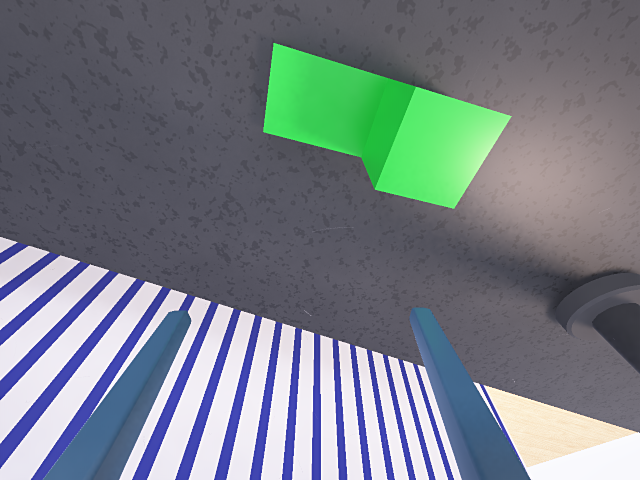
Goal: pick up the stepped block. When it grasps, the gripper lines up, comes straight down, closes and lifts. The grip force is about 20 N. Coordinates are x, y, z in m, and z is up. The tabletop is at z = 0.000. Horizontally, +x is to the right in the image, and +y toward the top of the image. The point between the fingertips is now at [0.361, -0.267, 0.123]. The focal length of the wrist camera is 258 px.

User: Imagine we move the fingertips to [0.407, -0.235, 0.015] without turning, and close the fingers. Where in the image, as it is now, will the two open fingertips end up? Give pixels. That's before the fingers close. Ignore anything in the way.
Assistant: [305, 160] and [441, 158]

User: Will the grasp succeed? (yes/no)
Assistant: yes
